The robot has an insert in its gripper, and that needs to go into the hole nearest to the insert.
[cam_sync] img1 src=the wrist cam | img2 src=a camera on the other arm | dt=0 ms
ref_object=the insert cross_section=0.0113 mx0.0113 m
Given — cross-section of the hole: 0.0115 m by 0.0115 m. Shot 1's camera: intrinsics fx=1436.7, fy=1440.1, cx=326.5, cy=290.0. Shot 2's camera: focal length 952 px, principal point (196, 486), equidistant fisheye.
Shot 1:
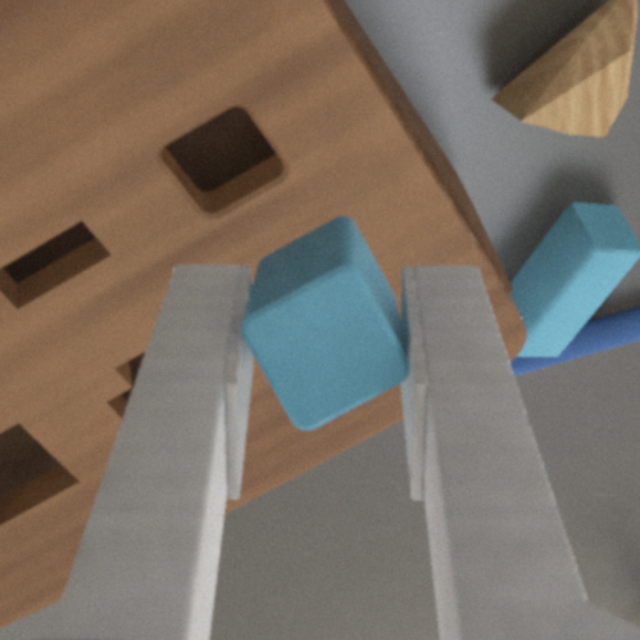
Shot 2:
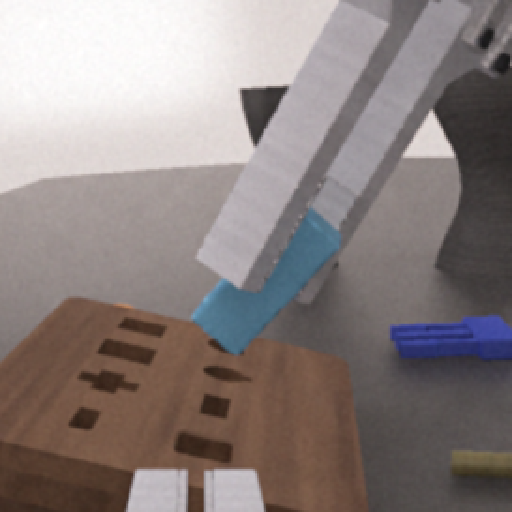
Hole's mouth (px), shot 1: (224, 163)
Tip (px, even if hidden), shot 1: (326, 283)
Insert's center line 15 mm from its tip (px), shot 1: (326, 315)
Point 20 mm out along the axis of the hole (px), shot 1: (248, 265)
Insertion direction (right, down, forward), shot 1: [-0.18, -0.61, 0.77]
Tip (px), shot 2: (217, 330)
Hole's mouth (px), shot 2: (204, 446)
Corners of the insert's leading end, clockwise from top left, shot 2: (201, 305), (242, 340), (234, 357), (191, 320)
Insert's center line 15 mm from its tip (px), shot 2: (270, 273)
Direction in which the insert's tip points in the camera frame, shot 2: [-0.63, 0.64, 0.44]
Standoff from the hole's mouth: 2.64 cm
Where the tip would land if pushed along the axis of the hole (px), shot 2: (189, 456)
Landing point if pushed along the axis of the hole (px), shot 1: (285, 147)

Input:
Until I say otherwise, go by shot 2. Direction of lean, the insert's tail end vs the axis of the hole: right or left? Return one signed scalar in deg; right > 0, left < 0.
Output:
28

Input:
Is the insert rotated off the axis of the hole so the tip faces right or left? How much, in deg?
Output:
28° left

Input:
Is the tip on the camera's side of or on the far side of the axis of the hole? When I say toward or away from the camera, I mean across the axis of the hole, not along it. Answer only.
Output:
Camera's side

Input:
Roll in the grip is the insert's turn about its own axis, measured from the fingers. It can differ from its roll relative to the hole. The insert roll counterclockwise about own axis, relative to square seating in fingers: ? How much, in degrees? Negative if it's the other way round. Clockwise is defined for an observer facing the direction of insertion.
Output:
29

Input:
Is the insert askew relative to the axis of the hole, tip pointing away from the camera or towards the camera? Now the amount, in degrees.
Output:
5° away

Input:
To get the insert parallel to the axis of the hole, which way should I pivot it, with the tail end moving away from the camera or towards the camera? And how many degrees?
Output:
5° away

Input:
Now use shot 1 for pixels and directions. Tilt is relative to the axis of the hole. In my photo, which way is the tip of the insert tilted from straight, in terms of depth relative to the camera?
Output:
Away from the camera

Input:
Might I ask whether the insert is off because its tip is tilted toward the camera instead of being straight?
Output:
No

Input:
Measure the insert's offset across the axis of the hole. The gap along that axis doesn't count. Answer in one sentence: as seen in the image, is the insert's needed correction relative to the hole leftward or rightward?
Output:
Its needed correction is leftward.

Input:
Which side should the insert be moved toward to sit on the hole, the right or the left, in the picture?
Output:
left
